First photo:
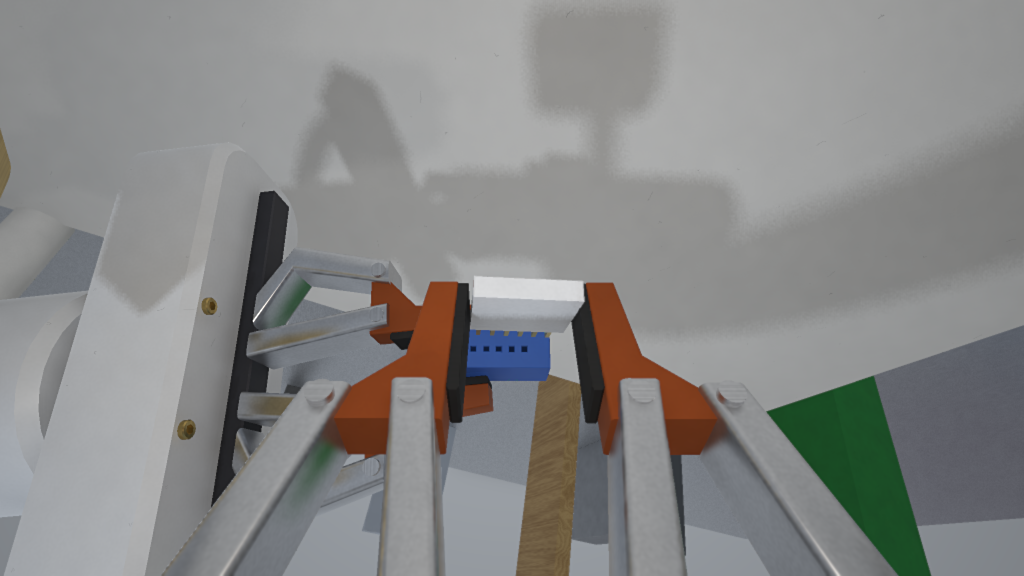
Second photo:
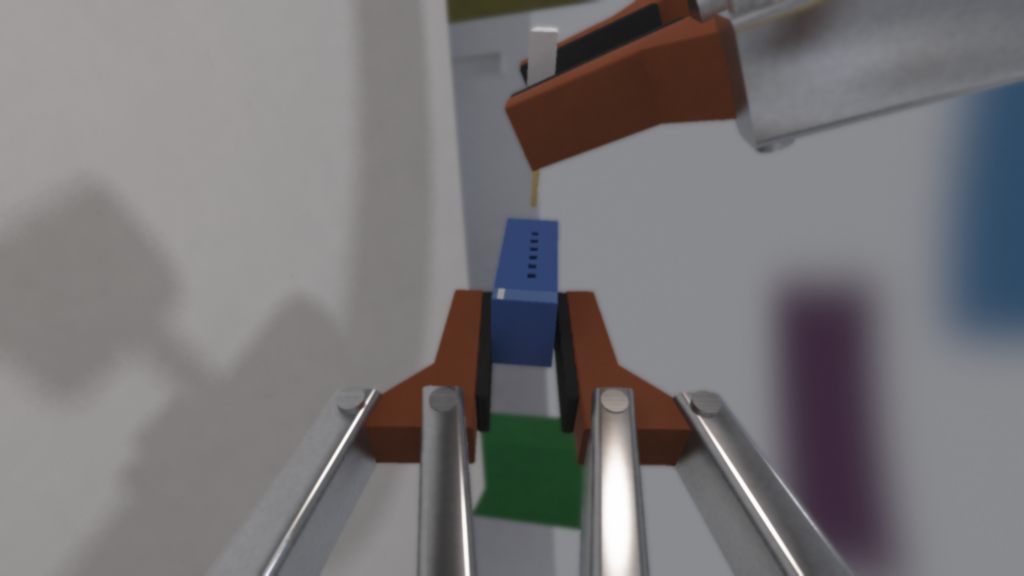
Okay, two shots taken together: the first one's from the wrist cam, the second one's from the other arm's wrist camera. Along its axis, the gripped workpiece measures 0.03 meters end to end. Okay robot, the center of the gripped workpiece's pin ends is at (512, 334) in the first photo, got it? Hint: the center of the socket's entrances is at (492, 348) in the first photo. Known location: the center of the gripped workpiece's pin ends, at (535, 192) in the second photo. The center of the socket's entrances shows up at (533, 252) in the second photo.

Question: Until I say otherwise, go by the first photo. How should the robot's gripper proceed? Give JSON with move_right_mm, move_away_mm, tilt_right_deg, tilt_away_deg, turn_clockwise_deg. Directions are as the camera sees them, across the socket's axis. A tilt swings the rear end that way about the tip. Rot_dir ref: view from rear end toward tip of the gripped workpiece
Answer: {"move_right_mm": -5.4, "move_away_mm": -0.3, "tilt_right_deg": -6, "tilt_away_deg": 1, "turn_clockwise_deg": 0}
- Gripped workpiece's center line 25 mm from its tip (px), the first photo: (526, 297)
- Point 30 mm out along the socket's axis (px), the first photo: (489, 309)
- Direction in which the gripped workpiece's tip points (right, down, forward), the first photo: [-0.11, 0.39, 0.91]
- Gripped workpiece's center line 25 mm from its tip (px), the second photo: (543, 59)
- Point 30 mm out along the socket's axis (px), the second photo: (541, 105)
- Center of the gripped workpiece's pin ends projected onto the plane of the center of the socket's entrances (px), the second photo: (532, 240)
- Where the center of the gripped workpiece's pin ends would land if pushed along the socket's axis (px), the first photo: (511, 347)
